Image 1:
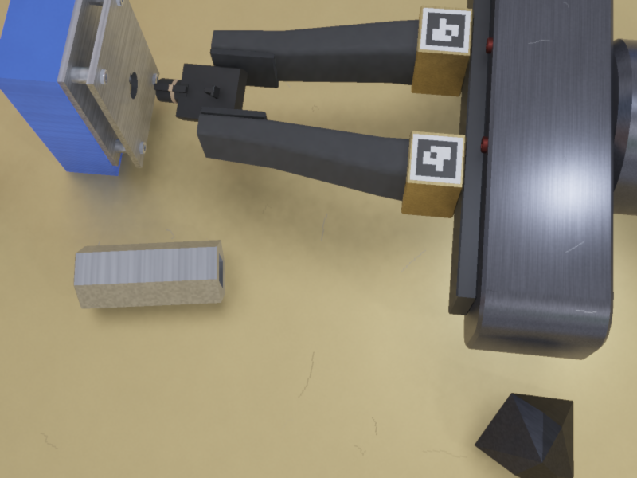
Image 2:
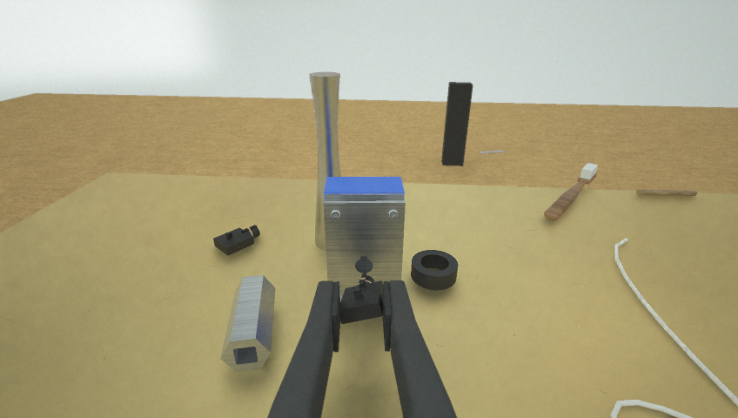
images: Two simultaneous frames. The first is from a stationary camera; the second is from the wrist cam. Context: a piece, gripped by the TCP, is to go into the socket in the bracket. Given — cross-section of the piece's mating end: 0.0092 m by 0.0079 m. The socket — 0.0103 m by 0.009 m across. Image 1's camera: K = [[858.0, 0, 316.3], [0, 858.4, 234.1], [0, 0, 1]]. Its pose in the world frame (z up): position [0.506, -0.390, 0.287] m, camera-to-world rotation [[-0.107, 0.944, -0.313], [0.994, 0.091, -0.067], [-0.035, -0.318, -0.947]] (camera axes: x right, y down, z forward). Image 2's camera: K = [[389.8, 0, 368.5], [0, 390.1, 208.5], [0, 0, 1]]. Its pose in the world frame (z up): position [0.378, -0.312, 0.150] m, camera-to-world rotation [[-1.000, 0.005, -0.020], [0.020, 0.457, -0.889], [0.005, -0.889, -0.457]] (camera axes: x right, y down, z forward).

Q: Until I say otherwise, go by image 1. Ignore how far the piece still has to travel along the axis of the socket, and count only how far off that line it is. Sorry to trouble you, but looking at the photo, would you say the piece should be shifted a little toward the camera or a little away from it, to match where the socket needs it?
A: toward

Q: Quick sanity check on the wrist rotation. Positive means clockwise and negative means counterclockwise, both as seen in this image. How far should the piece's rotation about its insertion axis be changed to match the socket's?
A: 16°

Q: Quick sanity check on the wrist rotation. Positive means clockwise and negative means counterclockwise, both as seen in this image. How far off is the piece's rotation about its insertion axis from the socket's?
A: -16°

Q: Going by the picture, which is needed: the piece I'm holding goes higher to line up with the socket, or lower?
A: higher

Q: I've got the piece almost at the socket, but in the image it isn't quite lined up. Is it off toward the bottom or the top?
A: bottom

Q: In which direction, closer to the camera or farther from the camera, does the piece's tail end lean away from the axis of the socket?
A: closer

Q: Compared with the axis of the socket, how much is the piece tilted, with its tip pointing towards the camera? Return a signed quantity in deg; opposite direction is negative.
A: -14
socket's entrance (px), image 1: (133, 85)
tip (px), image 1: (161, 89)
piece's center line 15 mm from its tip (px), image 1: (201, 93)
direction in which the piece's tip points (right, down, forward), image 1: [-0.95, -0.14, 0.29]
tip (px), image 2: (367, 282)
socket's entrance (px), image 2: (364, 265)
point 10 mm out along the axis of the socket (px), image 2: (364, 278)
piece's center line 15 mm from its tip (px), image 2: (363, 297)
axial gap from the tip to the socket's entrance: 8.1 mm
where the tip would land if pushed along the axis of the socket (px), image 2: (366, 272)
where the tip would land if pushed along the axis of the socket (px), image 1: (137, 87)
